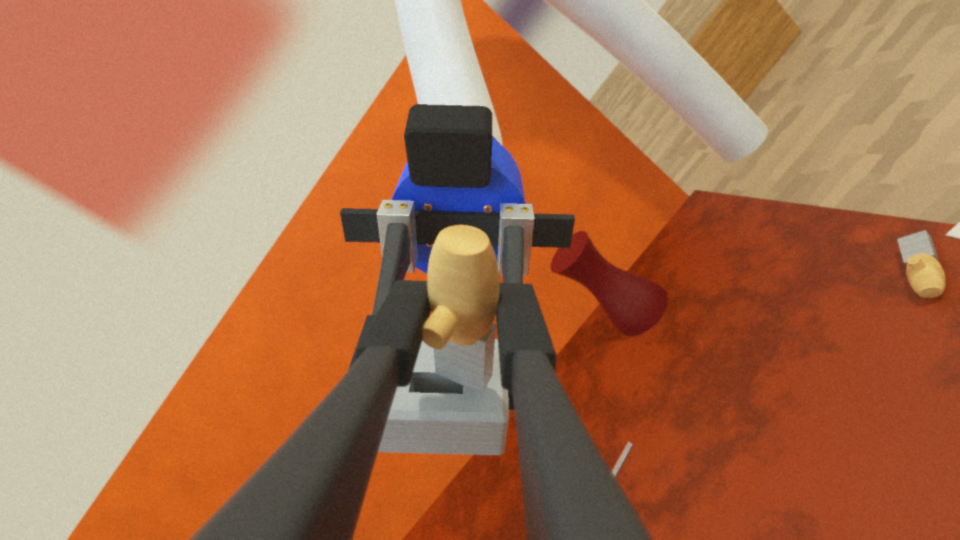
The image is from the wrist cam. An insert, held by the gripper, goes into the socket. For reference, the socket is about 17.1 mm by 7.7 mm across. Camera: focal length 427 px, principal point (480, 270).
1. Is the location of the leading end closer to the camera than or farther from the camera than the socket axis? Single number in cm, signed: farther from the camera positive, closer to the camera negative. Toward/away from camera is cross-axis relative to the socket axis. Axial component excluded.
-0.11
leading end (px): (463, 375)
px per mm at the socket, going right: 3.1

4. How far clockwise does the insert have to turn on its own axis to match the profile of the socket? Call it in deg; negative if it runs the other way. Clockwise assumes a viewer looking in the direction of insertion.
-24

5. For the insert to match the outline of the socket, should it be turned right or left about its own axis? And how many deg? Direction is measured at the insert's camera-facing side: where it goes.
right, 24°
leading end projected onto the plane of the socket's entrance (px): (463, 383)
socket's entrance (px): (436, 382)
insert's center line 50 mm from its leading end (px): (463, 252)
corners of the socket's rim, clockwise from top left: (411, 371), (463, 373), (462, 393), (408, 392)

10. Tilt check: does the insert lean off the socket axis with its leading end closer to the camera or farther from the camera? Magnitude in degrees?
0°
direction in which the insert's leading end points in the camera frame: [-0.02, 0.74, 0.67]

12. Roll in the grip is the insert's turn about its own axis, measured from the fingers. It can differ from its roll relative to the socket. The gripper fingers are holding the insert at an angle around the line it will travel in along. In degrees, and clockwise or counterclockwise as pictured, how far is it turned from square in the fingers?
24 degrees, clockwise

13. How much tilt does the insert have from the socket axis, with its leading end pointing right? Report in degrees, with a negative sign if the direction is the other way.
0

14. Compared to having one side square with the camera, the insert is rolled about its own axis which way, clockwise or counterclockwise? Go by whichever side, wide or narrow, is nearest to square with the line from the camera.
clockwise
